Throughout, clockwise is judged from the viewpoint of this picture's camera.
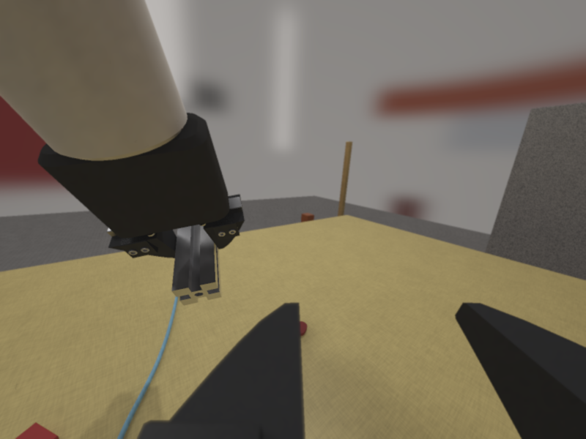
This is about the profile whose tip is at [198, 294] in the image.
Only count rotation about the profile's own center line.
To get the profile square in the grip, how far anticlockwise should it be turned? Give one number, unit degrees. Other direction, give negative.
5.4
